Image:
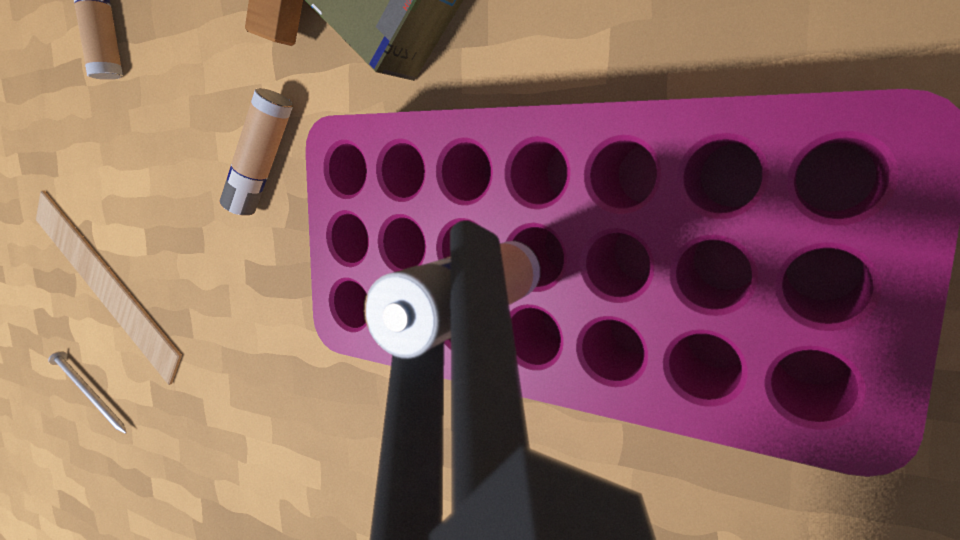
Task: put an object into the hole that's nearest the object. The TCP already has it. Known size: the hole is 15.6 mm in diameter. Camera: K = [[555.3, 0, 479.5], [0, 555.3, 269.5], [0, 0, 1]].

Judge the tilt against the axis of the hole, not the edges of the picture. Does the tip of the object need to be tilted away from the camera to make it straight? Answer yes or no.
no
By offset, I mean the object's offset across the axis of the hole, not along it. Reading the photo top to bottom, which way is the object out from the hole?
Toward the bottom
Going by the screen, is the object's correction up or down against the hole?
The correction is up on the screen.
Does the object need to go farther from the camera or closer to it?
Closer to the camera, by 2.5 mm.
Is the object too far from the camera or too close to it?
Too far from the camera, by 2.5 mm.
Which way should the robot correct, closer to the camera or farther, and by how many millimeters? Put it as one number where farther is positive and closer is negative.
-2.5 mm
